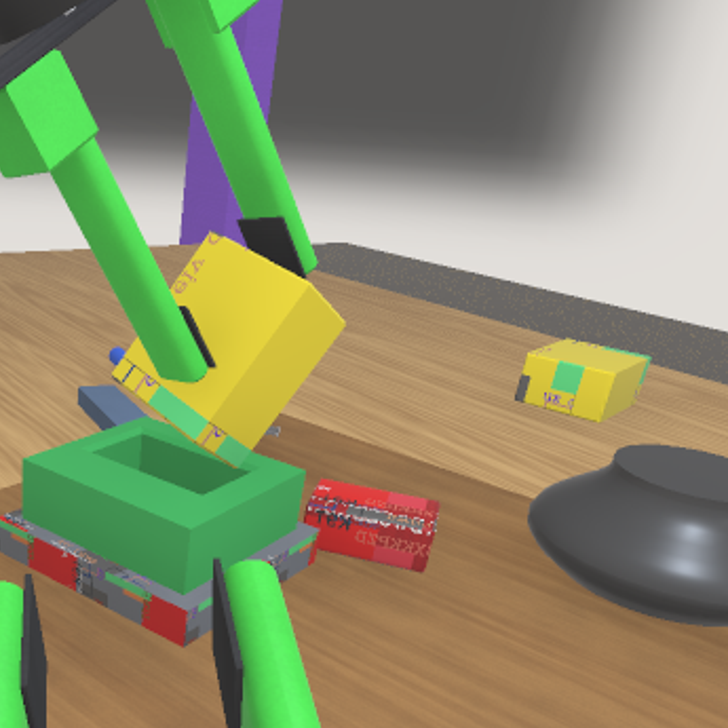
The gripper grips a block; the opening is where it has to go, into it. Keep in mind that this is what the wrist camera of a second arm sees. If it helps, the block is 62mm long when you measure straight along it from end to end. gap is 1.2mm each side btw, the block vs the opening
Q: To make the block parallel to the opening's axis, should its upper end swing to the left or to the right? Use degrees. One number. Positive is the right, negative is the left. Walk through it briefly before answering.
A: Leading end at [172, 422]
50 mm back along its center line: [258, 304]
If it were straight, that would be at [185, 279]
The difference has a component of 76.7 px to the right
At about 2.97 px/mm, that's 76.7 / 2.97 = 25.8 mm
Its upper end leans asin(25.8 / 50) = 31° that way, so its leading end points to the left
Final answer: -31

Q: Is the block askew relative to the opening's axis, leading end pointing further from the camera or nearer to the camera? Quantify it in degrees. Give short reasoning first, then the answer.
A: If it were straight, the block would be seen about 70° from end-on
It's seen about 87° from end-on
Its upper end leans 87 - 70 = 17° further from the camera, so its leading end points nearer to the camera
Final answer: 17° nearer

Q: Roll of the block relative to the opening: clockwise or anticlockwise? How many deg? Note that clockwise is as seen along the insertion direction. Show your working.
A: Across its leading end, its midline runs from [134, 392] to [214, 455]
Matched to the opening, that would run from [128, 388] to [219, 459]
So it's rolled about 10° clockwise
Final answer: 10° clockwise

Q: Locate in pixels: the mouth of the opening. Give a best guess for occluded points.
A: [169, 457]

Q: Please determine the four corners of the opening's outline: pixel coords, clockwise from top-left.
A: [88, 448], [142, 428], [253, 467], [201, 491]

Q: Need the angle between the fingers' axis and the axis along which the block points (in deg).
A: 67

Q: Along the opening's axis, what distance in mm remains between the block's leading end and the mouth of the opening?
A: 13.5 mm

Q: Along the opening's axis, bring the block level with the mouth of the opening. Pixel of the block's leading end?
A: [169, 457]
